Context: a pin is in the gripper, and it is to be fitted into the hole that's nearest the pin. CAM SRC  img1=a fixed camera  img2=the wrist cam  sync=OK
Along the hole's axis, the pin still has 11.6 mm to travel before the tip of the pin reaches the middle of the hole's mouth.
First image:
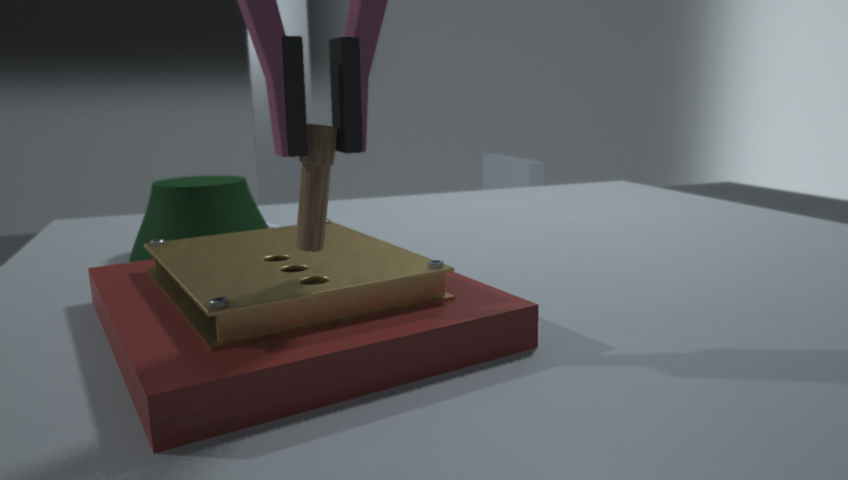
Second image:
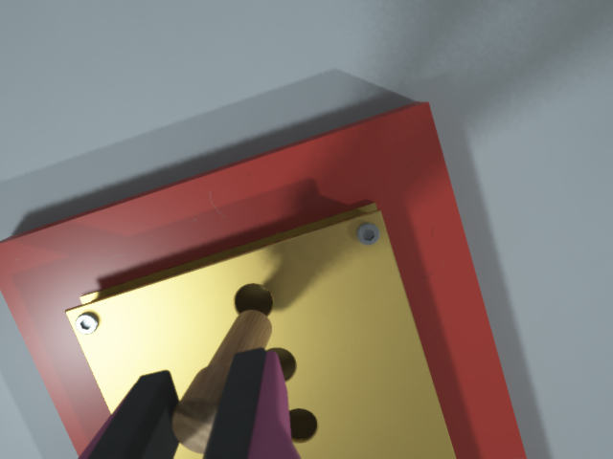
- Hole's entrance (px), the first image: (314, 280)
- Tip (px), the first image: (309, 249)
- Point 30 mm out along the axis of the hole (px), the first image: (309, 203)
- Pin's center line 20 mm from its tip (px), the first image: (313, 198)
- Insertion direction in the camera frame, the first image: [0.02, 0.98, 0.22]
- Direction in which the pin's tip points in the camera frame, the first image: [-0.10, 0.99, 0.14]
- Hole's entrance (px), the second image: (253, 302)
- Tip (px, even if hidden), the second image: (253, 326)
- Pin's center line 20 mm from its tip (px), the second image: (235, 361)
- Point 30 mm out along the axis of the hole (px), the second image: (243, 344)
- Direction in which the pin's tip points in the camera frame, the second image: [0.14, -0.27, 0.95]
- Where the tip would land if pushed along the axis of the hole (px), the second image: (257, 311)
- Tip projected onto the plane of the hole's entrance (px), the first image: (311, 278)
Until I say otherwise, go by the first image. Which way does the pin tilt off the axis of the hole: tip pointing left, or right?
Left
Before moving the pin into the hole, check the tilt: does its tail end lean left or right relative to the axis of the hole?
Right
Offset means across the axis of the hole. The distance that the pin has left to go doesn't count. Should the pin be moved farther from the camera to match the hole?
No
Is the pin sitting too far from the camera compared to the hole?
Yes
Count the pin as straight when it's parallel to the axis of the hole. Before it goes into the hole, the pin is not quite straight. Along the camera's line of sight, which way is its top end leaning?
Away from the camera
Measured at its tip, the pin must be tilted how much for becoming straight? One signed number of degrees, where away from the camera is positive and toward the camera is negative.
+3°
